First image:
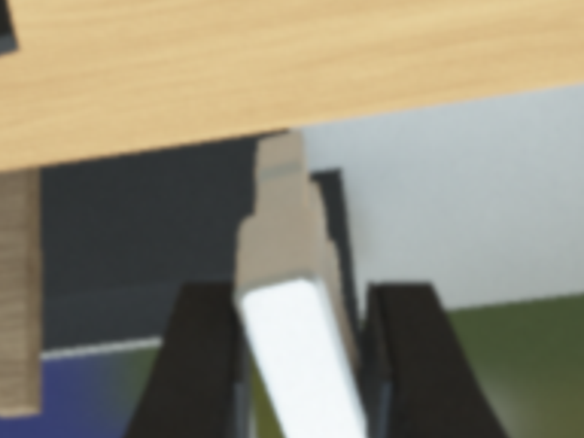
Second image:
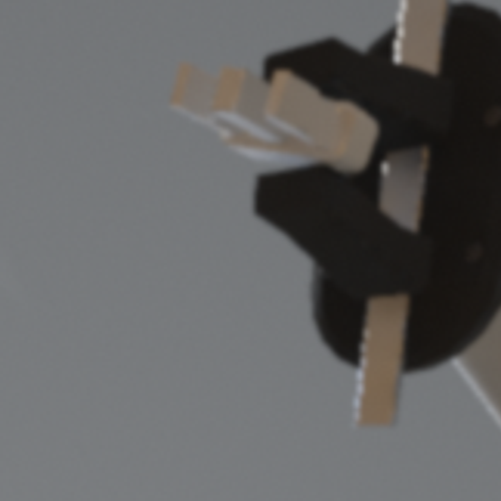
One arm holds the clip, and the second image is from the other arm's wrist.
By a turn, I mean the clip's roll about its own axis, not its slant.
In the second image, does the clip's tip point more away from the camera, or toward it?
Toward
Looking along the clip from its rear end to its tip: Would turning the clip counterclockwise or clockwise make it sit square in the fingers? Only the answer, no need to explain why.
Clockwise
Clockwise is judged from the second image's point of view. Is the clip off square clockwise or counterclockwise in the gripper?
Clockwise
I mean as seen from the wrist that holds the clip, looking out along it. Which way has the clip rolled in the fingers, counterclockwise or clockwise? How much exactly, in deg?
Counterclockwise, 16 deg
